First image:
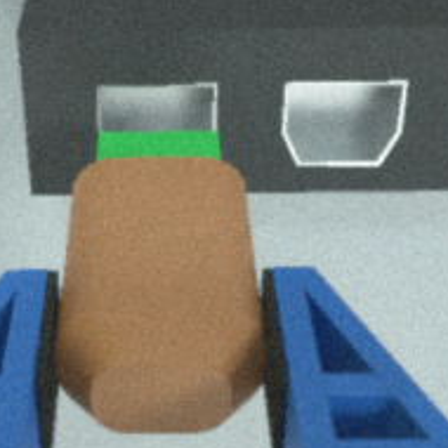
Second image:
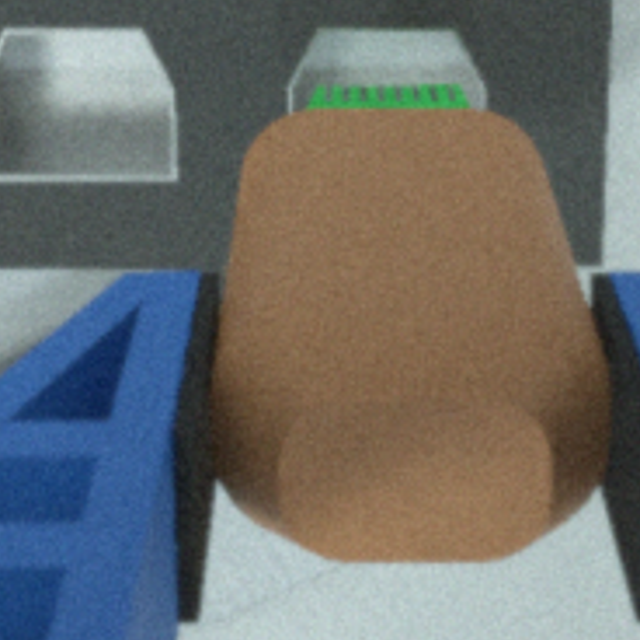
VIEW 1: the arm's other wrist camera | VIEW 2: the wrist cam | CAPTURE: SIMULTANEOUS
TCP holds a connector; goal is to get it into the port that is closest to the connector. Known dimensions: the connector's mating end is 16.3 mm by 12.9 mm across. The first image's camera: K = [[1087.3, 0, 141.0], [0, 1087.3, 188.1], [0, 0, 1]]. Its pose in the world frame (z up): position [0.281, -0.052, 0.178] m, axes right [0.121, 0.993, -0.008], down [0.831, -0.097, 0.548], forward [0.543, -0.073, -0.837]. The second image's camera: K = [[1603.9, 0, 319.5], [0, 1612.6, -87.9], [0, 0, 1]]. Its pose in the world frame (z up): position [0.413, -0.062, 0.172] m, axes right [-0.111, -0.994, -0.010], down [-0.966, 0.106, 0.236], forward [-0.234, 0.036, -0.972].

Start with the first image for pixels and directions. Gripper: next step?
It's lined up and straight, so slide it straight in.
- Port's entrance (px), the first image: [157, 126]
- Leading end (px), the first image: [158, 170]
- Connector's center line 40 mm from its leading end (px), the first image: [160, 364]
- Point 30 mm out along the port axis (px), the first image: [158, 244]
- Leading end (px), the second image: [388, 158]
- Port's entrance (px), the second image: [386, 104]
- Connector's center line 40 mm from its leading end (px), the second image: [410, 426]
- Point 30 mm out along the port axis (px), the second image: [399, 253]
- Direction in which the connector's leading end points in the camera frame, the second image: [0.01, -0.24, 0.97]
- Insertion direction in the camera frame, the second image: [0.01, -0.24, 0.97]
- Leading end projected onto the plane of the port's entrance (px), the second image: [384, 105]
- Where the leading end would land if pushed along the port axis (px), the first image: [158, 126]
